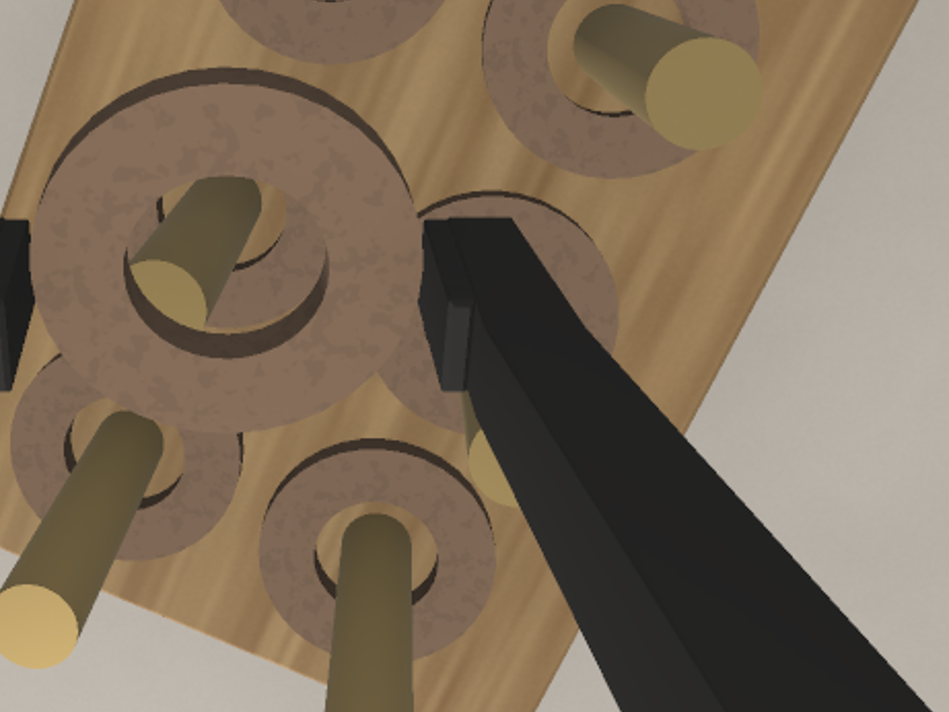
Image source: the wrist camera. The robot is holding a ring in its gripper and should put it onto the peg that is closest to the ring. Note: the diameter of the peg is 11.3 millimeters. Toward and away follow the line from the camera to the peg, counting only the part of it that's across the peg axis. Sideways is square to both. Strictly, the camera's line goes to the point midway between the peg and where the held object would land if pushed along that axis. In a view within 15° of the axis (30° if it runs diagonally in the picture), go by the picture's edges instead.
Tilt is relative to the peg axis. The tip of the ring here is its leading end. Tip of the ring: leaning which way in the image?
Left
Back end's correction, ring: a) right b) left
b
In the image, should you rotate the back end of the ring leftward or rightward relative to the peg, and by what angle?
Leftward, 12.8°
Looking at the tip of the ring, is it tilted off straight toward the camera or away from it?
Toward
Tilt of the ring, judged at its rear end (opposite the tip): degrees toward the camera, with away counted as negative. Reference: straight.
-7.4°
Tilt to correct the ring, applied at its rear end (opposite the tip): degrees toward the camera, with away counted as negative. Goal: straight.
7.4°
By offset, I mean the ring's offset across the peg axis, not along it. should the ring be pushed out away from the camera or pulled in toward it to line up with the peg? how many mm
pushed out away from the camera, 14 mm
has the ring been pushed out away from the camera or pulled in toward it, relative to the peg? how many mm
pulled in toward the camera, 14 mm
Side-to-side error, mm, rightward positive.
3 mm
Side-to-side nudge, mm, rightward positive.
-3 mm
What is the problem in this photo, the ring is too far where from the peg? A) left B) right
B
